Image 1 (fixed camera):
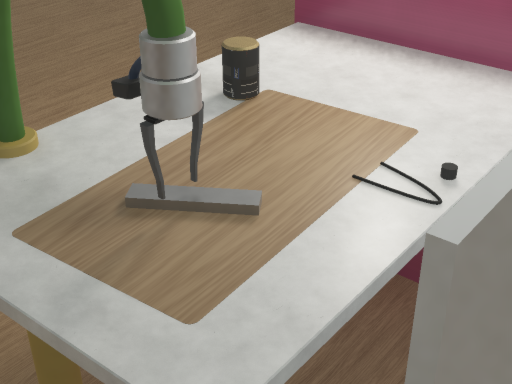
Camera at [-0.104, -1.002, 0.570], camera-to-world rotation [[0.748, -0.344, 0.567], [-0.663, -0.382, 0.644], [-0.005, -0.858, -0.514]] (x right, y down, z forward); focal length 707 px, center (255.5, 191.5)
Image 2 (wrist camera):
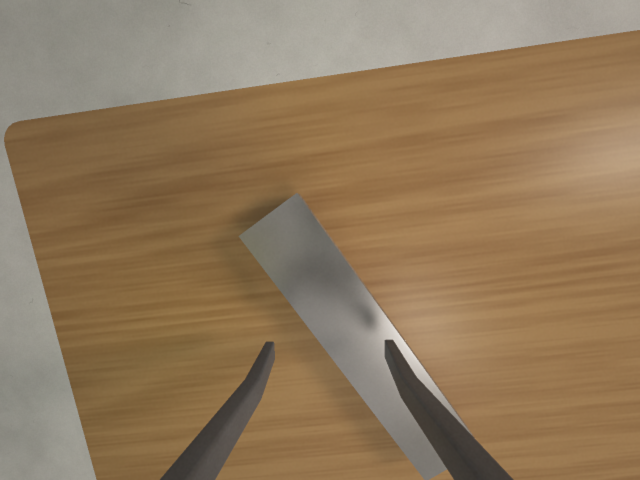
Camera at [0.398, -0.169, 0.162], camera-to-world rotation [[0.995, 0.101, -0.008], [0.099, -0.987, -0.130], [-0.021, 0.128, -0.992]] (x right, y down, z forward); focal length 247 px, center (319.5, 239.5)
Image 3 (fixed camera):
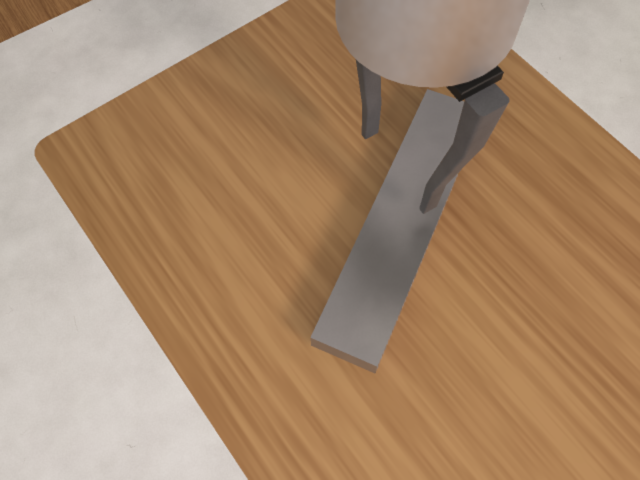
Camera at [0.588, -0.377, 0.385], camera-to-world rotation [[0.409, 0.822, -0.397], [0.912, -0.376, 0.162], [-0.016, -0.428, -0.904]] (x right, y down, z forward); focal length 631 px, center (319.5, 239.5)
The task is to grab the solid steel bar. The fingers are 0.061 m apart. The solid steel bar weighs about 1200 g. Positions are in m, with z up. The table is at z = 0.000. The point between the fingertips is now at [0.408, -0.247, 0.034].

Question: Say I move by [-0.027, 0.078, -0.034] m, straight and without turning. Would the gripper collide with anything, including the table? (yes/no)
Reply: yes
